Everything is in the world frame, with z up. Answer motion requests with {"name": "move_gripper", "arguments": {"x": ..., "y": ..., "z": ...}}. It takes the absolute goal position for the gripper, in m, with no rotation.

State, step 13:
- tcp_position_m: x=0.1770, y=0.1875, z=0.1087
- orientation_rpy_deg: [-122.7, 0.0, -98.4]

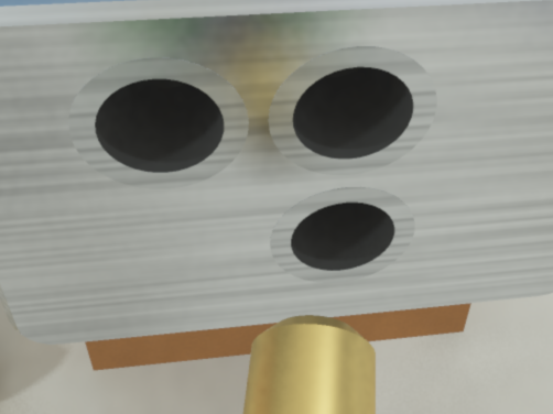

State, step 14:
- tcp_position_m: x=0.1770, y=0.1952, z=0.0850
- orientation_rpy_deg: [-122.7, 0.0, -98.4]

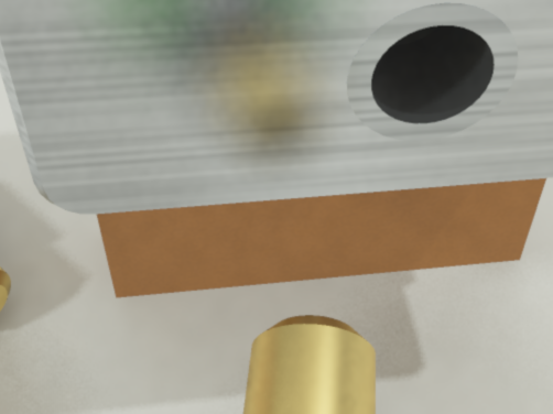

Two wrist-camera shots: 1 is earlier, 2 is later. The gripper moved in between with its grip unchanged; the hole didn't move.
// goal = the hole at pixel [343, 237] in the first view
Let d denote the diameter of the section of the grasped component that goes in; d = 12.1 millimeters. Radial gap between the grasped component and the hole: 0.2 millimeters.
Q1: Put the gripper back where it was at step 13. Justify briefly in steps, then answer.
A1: Now at x=0.1770, y=0.1952, z=0.0850
Move by x=0.0000, y=-0.0077, z=0.0237
x: 0.1770 + 0.0000 = 0.1770
y: 0.1952 - 0.0077 = 0.1875
z: 0.0850 + 0.0237 = 0.1087
So: {"name": "move_gripper", "arguments": {"x": 0.1770, "y": 0.1875, "z": 0.1087}}
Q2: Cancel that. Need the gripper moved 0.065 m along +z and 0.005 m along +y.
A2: {"name": "move_gripper", "arguments": {"x": 0.1770, "y": 0.2002, "z": 0.1500}}
